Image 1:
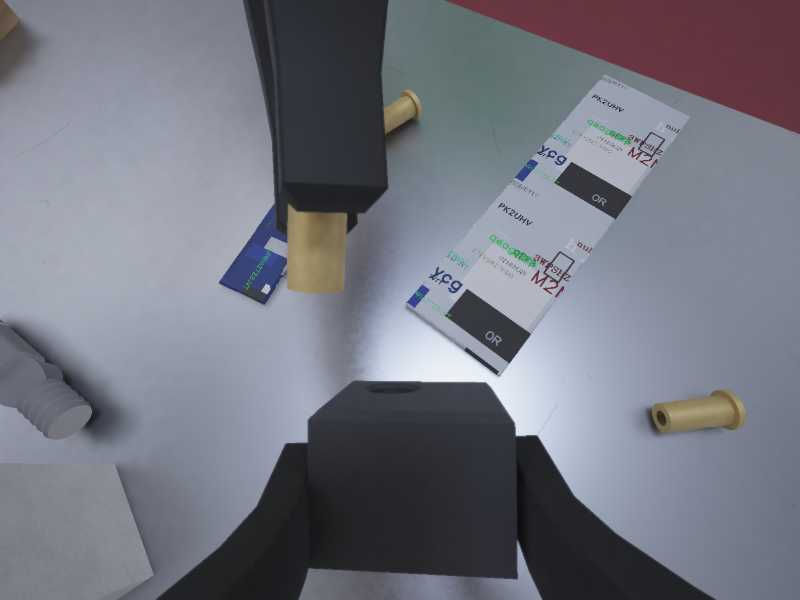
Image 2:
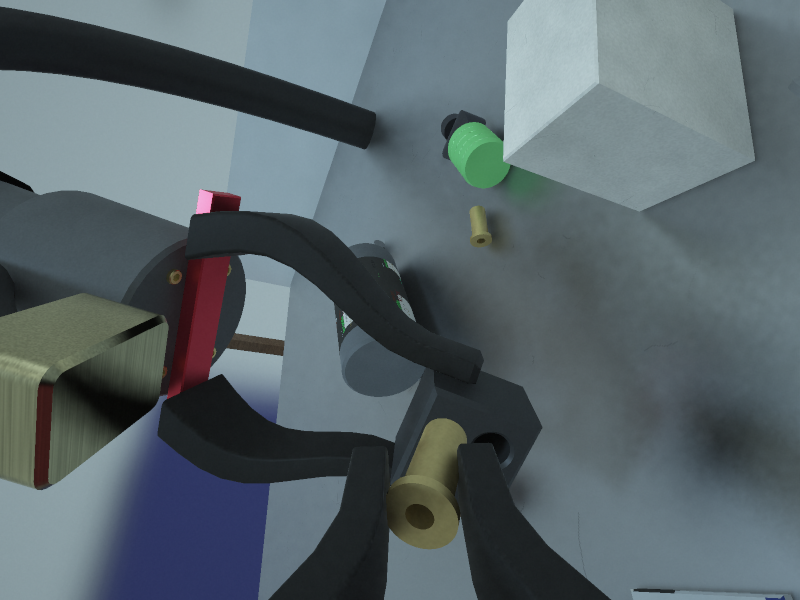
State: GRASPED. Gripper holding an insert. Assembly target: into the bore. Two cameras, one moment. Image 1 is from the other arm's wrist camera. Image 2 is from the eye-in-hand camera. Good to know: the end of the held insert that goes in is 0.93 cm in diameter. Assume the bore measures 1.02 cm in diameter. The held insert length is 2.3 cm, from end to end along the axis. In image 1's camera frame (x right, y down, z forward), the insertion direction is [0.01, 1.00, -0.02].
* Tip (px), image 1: (315, 288)
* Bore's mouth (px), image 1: (392, 387)
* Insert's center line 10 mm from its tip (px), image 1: (317, 227)
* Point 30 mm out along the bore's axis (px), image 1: (391, 243)
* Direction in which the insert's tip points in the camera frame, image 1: [-0.07, 0.98, 0.19]
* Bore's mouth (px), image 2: (491, 451)
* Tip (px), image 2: (444, 438)
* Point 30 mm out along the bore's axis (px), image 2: (514, 544)
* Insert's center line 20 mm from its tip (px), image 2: (423, 505)
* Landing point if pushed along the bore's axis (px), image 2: (441, 393)
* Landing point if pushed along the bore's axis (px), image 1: (316, 407)
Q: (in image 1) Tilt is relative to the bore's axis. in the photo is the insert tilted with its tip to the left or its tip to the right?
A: left
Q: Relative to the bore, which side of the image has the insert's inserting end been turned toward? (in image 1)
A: Left
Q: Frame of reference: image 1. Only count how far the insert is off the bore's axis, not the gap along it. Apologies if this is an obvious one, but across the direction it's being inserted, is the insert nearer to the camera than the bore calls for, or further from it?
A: nearer
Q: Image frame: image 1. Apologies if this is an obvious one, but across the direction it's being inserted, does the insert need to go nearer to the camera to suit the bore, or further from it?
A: further
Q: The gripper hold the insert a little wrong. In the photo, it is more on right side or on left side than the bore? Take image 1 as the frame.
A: Left side
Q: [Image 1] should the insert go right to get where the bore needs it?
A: yes
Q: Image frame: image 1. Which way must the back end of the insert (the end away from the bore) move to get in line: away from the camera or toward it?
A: Away from the camera
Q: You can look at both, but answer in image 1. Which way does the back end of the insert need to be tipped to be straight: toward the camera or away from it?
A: The back end needs to be tipped away from the camera.
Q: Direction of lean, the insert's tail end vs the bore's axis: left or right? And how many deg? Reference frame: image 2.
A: Left, 13°
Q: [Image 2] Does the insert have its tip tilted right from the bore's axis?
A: Yes
